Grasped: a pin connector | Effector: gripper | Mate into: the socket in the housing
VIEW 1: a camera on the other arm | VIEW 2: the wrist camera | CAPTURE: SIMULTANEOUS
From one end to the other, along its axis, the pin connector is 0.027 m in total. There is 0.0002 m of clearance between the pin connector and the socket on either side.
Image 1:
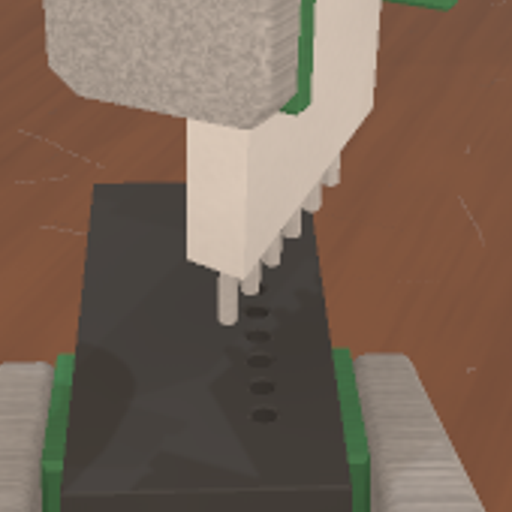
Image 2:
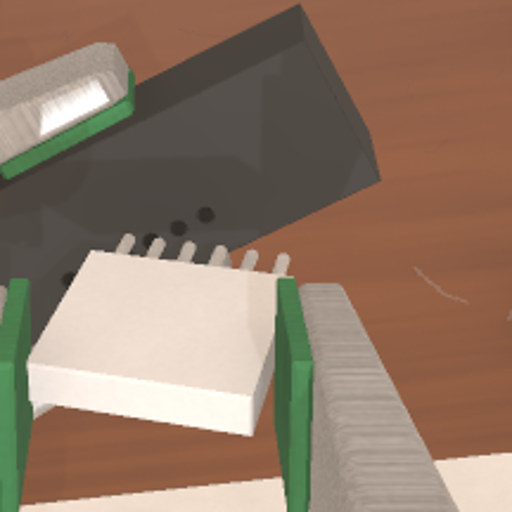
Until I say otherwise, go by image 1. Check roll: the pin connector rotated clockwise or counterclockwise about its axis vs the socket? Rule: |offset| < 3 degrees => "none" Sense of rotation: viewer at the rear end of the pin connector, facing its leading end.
clockwise
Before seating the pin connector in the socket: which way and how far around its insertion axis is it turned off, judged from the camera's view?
clockwise 29°
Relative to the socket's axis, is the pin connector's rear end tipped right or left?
right
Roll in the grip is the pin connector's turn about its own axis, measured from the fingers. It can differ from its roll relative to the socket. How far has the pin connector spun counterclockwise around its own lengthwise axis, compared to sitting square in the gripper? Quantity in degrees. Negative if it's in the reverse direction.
1
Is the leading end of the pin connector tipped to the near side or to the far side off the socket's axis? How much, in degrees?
far side, 14 degrees
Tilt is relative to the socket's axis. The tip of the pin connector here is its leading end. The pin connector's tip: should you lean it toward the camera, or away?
toward
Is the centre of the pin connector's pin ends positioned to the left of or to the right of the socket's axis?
right
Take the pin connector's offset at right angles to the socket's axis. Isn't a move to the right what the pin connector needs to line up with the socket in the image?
No
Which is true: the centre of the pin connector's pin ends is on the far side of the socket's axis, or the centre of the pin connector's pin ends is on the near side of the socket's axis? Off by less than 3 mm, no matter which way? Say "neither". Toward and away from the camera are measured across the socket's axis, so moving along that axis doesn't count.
far side
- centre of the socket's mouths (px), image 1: [259, 346]
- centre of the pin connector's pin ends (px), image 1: [281, 246]
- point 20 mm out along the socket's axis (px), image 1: [257, 90]
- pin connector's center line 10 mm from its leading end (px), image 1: [286, 142]
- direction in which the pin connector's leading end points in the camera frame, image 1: [-0.02, 0.83, 0.56]
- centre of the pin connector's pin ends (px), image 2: [205, 248]
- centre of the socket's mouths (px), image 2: [137, 248]
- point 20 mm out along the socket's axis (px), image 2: [122, 331]
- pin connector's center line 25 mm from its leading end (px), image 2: [142, 387]
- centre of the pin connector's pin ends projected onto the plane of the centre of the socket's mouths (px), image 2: [206, 234]
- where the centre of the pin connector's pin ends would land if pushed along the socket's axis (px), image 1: [281, 293]
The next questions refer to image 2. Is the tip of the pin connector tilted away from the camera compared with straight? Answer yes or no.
no
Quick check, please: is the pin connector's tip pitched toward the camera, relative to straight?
Yes
